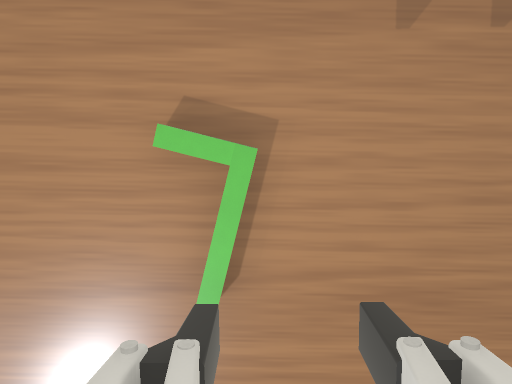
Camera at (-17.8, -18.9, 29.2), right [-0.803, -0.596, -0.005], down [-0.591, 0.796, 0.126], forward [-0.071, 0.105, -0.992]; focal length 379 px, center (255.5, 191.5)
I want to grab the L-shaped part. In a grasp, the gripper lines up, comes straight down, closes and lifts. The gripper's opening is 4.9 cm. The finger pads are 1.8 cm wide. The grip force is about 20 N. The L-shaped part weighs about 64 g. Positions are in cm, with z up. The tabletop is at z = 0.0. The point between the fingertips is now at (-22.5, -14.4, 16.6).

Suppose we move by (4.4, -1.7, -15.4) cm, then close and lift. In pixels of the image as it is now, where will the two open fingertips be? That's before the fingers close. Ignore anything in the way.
(206, 176) and (272, 175)

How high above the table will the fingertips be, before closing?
1.2 cm

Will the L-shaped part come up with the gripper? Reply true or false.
true
